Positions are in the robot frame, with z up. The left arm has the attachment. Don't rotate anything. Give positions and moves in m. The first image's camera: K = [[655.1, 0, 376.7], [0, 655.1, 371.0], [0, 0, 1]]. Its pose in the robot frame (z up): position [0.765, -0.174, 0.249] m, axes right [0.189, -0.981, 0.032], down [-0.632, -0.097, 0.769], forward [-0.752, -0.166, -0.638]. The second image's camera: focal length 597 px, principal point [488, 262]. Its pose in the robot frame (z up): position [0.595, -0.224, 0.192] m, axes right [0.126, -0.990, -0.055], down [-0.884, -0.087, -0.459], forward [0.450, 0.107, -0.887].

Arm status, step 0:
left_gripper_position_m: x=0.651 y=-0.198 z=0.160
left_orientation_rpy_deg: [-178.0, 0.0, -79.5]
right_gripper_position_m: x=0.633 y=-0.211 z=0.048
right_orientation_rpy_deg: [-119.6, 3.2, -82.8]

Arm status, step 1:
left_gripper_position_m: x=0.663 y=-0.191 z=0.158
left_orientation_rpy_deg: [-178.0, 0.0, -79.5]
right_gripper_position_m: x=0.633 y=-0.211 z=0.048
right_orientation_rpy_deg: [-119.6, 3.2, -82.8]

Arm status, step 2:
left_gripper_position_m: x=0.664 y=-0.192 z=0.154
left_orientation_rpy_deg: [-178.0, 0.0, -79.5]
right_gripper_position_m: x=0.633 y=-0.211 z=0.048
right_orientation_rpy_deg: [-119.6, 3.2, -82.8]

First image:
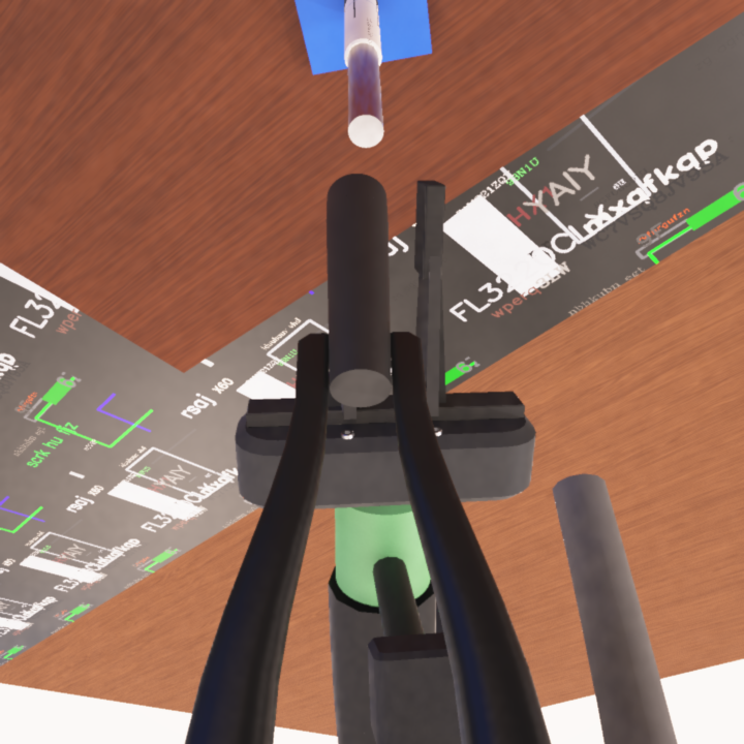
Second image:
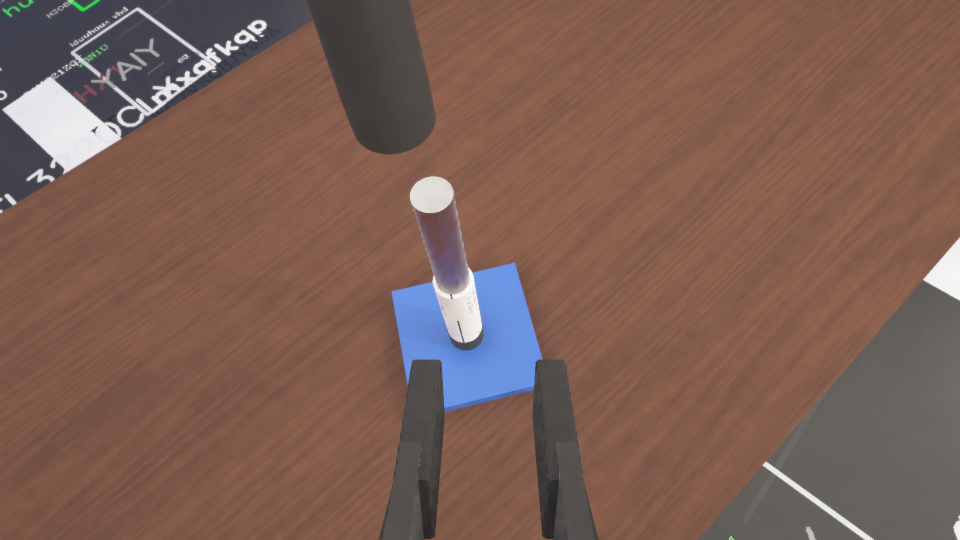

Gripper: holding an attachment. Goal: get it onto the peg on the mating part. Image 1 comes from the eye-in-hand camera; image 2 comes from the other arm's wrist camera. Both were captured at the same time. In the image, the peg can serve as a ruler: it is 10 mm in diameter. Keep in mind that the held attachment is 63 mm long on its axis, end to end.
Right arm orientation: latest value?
[-119.6, 3.2, -82.8]
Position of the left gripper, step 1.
x=0.663 y=-0.191 z=0.158
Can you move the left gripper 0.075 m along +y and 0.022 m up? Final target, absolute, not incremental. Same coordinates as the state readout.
x=0.664 y=-0.117 z=0.176
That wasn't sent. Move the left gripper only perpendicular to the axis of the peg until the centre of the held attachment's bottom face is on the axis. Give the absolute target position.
x=0.667 y=-0.194 z=0.154
